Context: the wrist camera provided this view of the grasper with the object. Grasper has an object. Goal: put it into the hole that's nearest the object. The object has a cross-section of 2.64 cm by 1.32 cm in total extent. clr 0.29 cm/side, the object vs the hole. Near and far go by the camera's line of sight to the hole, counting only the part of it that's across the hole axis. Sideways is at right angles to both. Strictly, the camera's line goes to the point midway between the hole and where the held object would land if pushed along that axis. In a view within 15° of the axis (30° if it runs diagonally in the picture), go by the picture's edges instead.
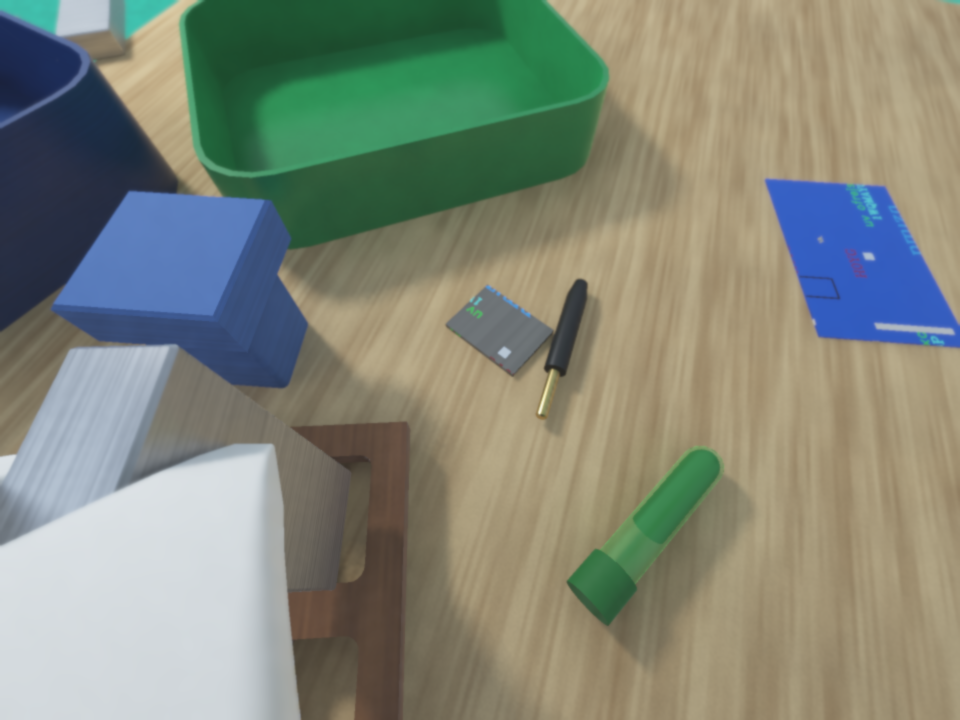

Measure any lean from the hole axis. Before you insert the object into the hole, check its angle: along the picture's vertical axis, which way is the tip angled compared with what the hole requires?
Up

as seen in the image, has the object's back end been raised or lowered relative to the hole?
it's been lowered.

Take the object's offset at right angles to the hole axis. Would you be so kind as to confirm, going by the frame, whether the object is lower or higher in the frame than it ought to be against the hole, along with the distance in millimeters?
Lower, 3.8 mm

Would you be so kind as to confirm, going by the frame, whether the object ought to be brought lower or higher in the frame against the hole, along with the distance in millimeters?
Higher, 3.8 mm

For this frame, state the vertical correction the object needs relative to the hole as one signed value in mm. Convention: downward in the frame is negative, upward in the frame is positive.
+3.8 mm

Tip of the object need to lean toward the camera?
No

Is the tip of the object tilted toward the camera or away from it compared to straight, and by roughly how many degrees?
Toward the camera, 3°

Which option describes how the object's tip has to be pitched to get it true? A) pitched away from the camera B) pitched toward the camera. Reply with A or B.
A

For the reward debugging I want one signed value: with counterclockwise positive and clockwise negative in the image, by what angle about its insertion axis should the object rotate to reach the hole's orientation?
3°

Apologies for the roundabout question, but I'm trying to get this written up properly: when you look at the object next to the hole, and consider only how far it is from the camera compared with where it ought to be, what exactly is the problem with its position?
It's too close to the camera

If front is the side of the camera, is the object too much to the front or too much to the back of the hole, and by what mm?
Too much to the front, 2.1 mm.
